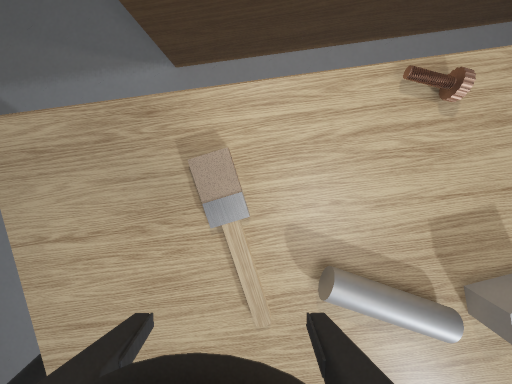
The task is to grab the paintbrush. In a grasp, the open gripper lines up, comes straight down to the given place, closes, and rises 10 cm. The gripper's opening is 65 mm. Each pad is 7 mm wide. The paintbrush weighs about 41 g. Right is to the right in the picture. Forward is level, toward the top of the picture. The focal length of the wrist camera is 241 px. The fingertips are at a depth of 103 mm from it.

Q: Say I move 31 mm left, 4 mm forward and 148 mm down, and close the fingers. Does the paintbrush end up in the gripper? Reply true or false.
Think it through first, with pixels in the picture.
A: Open fingertips: (182, 221) and (246, 221)
Their height above the table: 4 mm
Way in: clear.
The fingers overlap it by 9 mm from their tips.
Width at the pads: 32 mm
Once gripped, the pads press on it about 15° from head-on.
Weight: about 41 g
Center of mass: (232, 226), 8 mm horizontally from the middle of where it's gripped
The pads can hold that.
Answer: true
